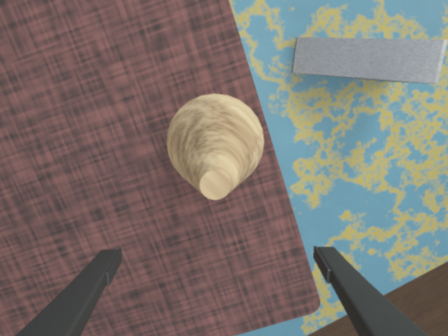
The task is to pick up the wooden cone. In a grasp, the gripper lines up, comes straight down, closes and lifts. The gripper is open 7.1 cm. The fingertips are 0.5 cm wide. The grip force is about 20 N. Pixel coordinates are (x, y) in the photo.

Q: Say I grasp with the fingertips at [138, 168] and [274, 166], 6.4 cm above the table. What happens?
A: It's held firmly, and lifts cleanly.
